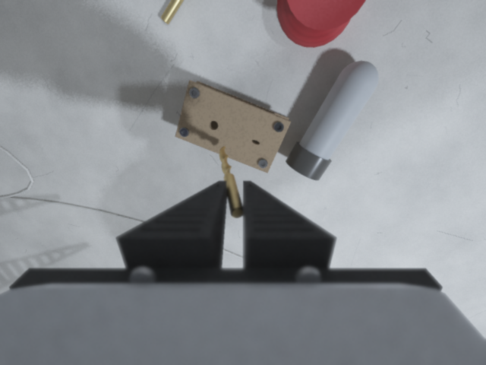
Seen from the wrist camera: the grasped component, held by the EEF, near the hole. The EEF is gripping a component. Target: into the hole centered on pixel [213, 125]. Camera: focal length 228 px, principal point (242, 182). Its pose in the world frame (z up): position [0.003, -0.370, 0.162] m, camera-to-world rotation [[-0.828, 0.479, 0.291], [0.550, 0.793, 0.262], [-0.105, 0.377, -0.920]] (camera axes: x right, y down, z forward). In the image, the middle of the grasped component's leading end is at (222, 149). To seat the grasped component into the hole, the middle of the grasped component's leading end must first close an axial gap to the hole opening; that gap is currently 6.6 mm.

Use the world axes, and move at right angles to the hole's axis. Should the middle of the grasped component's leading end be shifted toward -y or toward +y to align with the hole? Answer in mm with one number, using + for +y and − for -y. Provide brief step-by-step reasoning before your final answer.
Move to the right ≈ -6.2 mm, along [-0.83, 0.55, 0.00]
Move toward the bottom of the picture ≈ -13.5 mm, along [0.55, 0.83, 0.00]
y: -6.2 × 0.55 + -13.5 × 0.83 = -14.6 mm
So: -14.6
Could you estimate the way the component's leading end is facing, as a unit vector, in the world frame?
[0.14, -0.28, -0.95]
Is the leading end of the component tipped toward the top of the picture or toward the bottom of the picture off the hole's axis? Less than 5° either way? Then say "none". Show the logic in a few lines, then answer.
Leading end at (222, 149)
50 mm back along its center line: (233, 195)
If it were straight, that would be at (199, 179)
The difference has a component of 17.4 px toward the bottom of the picture
At about 2.18 px/mm, that's 17.4 / 2.18 = 8.0 mm
Its back end leans asin(8.0 / 50) = 9° that way, so its leading end points toward the top of the picture
So: up
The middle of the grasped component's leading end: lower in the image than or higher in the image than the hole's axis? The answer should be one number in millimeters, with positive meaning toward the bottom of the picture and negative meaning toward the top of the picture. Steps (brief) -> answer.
Leading end at (222, 149), hole at (213, 125)
Gap along the axis ≈ 6.6 mm
Pushed straight in, it lands at (224, 147)
Its miss has a component of 21.4 px toward the bottom of the picture
Scale that way ≈ 1.59 px/mm
Offset = 21.4 / 1.59 = 13.5 mm
So: 13.5
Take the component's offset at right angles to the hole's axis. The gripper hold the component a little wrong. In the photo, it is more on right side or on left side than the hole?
Right side
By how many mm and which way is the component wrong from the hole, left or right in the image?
6.2 mm right
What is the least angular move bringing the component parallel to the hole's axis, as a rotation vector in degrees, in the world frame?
[17, 8, 0]
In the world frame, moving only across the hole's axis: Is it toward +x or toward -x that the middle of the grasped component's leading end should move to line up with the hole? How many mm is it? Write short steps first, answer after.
Move to the right ≈ -6.2 mm, along [-0.83, 0.55, 0.00]
Move toward the bottom of the picture ≈ -13.5 mm, along [0.55, 0.83, 0.00]
x: -6.2 × -0.83 + -13.5 × 0.55 = -2.3 mm
So: 2.3 mm -x
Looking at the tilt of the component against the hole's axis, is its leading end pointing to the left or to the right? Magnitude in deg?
16° left
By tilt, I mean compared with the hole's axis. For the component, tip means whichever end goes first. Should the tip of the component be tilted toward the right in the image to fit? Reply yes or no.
yes
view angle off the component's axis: 24°
